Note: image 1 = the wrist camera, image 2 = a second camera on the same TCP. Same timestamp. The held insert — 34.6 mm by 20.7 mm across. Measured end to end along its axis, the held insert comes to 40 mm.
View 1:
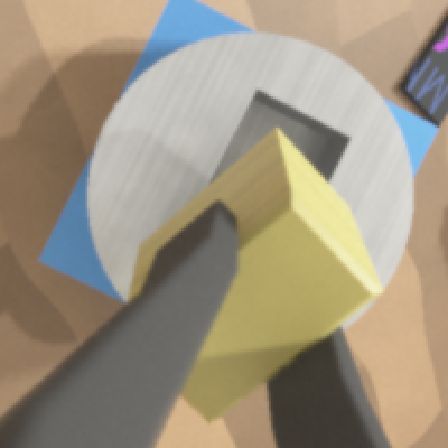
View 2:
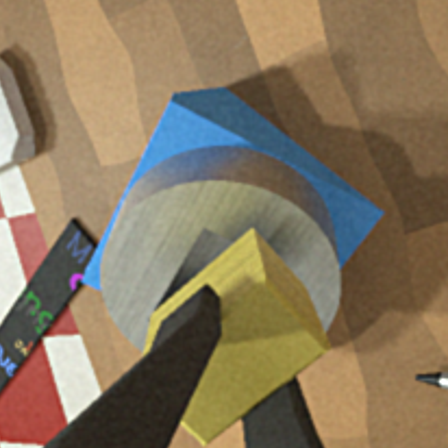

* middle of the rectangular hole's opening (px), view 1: x=264, y=192
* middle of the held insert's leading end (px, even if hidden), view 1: x=242, y=224
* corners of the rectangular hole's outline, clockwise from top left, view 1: x=256, y=88, x=351, y=138, x=271, y=294, x=176, y=246
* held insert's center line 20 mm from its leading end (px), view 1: x=246, y=265
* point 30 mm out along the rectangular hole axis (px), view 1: x=289, y=200
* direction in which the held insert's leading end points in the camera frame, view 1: [0.02, -0.34, 0.94]
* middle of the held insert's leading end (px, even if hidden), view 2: x=227, y=299
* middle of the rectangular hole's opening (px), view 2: x=209, y=293
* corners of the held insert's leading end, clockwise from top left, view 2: x=158, y=313, x=251, y=232, x=298, y=284, x=205, y=360
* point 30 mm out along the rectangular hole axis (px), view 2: x=198, y=365
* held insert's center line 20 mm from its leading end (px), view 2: x=230, y=329
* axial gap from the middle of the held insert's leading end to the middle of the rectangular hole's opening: 10.0 mm
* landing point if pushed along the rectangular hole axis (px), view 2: x=230, y=277
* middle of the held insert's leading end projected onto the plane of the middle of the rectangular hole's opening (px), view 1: x=236, y=220
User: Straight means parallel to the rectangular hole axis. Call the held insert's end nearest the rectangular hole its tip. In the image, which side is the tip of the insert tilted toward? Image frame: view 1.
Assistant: Right
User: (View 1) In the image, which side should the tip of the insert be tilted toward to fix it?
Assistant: Left
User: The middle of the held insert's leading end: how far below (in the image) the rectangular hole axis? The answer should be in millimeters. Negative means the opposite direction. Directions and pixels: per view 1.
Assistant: 5.6
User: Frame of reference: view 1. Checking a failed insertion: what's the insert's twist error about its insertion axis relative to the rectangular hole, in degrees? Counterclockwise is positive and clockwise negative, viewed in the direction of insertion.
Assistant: -20.3°
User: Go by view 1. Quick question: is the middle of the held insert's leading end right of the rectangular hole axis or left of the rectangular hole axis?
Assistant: left
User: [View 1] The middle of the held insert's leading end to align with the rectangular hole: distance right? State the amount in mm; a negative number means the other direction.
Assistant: 5.5
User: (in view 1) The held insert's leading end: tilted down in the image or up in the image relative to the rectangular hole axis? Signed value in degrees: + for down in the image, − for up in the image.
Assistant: -15.9
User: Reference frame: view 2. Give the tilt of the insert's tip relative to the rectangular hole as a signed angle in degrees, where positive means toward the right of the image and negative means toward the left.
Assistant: -3.5°
